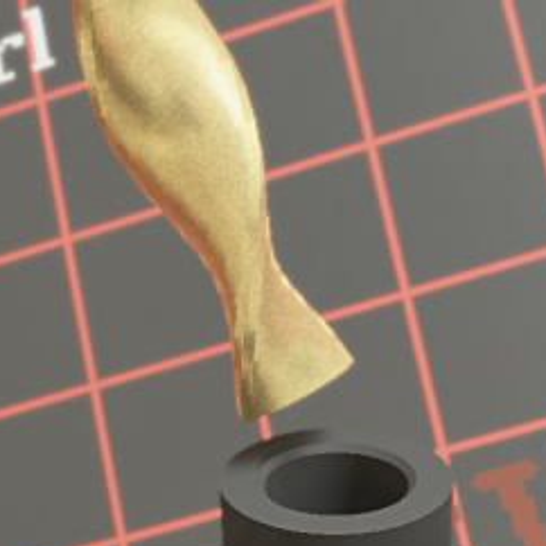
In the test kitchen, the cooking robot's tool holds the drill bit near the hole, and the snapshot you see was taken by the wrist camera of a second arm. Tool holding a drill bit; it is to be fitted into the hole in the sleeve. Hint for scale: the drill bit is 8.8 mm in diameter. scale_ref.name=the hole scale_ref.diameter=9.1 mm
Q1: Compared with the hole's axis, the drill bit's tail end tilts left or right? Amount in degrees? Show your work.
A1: Leading end at (297, 390)
20 mm back along its center line: (163, 86)
If it were straight, that would be at (291, 66)
The difference has a component of 130.8 px left
At about 17.25 px/mm, that's 130.8 / 17.25 = 7.6 mm
Its tail end leans asin(7.6 / 20) = 22° that way, so its leading end points right
Final answer: 22° left
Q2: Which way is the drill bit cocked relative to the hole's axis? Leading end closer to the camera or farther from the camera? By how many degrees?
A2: 8° closer
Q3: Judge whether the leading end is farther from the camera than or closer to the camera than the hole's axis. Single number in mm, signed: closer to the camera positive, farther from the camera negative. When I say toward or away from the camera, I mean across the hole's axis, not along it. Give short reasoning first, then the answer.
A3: Leading end at (297, 390), hole at (336, 477)
Gap along the axis ≈ 4.1 mm
Pushed straight in, it lands at (298, 448)
Its miss has a component of 30.1 px farther from the camera
Scale that way ≈ 6.98 px/mm
Offset = 30.1 / 6.98 = 4.3 mm
Final answer: -4.3
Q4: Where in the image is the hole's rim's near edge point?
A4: (337, 512)
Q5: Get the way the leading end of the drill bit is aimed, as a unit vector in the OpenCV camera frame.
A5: [0.38, 0.85, 0.37]
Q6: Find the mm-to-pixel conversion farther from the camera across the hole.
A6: 7.2
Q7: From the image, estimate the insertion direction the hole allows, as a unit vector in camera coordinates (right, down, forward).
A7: [0.00, 0.85, 0.52]
